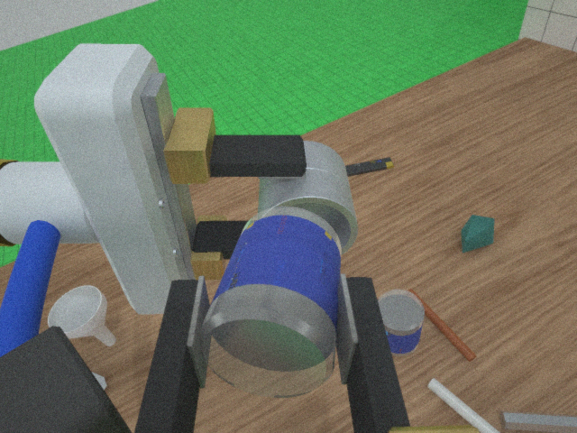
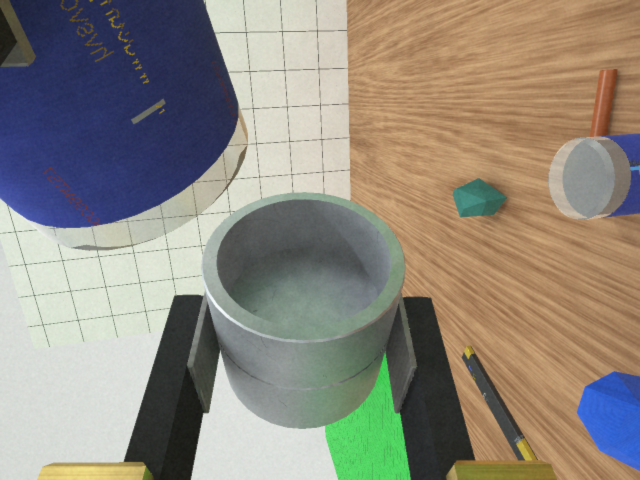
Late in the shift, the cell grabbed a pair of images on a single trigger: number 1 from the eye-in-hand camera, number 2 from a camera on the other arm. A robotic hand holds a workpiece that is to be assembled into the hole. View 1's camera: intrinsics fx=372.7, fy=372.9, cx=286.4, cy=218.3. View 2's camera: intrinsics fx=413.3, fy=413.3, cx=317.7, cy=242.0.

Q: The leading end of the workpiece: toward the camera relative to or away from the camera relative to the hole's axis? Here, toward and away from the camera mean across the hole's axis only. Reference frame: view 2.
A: Toward
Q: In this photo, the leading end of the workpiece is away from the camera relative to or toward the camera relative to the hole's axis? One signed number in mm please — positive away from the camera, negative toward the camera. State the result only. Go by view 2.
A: -4
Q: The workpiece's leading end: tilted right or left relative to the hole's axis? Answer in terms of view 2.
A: Right
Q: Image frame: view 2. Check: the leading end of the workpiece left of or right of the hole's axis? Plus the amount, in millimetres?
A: Left, 29 mm
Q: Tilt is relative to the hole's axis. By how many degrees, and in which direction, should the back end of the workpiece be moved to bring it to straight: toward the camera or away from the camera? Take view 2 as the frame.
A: 8.2°, away from the camera
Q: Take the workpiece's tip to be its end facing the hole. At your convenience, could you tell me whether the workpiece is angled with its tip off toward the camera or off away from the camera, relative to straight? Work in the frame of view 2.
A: Away
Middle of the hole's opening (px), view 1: (307, 234)
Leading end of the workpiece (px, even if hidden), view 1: (290, 245)
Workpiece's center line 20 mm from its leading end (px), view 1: (282, 283)
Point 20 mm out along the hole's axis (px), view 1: (309, 267)
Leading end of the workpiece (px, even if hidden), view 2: (144, 166)
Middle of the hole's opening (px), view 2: (304, 253)
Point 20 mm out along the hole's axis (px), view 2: (305, 187)
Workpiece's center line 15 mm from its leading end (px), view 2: (94, 90)
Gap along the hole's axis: 31 mm
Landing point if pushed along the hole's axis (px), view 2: (181, 283)
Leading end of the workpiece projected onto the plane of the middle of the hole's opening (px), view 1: (289, 191)
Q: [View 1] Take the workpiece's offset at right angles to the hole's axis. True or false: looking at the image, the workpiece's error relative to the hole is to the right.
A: False
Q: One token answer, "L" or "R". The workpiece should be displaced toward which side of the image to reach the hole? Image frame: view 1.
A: R
